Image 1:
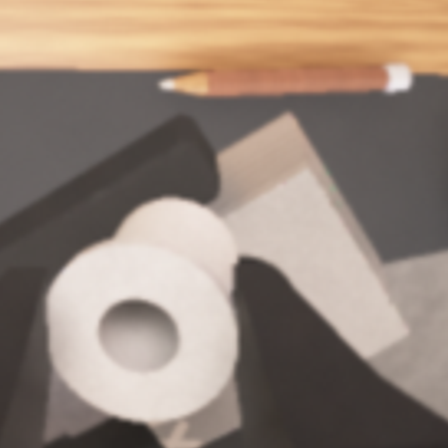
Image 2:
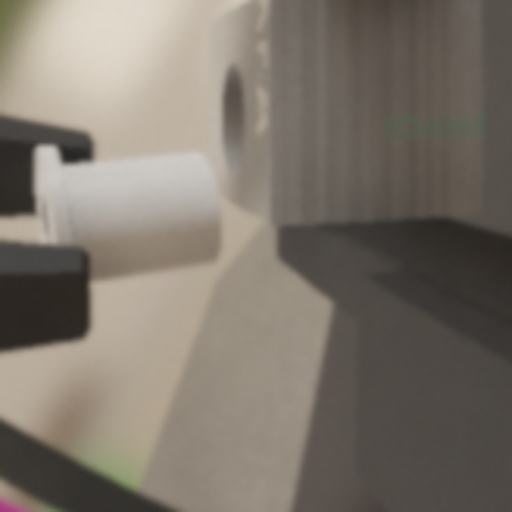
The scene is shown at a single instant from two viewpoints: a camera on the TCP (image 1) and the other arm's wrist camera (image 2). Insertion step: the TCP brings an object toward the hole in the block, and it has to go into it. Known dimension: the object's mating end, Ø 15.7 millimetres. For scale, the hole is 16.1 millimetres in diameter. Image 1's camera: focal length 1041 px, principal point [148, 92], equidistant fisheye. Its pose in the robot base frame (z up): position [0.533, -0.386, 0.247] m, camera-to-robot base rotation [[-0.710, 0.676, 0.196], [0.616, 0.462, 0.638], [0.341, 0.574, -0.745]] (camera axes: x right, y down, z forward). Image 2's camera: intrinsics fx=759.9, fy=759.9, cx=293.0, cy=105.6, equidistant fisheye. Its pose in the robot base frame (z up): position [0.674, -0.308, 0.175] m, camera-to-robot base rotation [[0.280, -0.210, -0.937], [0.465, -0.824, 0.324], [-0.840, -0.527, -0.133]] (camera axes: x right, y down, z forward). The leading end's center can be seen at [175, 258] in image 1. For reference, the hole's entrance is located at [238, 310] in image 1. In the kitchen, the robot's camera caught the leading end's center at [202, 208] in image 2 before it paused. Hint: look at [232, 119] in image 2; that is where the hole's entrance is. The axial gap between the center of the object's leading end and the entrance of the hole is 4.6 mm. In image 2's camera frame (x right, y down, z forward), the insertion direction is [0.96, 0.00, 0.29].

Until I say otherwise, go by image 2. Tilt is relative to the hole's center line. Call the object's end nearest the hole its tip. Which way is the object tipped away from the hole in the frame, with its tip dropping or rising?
rising
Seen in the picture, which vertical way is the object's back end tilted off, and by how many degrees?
Down, 5°
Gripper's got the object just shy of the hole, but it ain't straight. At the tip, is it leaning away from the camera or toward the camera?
Away
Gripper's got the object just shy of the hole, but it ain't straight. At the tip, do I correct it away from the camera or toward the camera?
Toward
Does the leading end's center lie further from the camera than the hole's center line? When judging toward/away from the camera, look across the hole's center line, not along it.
No
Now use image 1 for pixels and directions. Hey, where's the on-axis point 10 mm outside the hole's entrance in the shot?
[241, 344]
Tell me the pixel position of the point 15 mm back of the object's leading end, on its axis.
[151, 309]
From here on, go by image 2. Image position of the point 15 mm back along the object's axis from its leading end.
[96, 222]
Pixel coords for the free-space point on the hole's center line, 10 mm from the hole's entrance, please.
[161, 119]
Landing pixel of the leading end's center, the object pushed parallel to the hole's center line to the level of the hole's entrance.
[235, 207]
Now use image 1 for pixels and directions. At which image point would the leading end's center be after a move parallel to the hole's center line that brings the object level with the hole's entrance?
[176, 244]
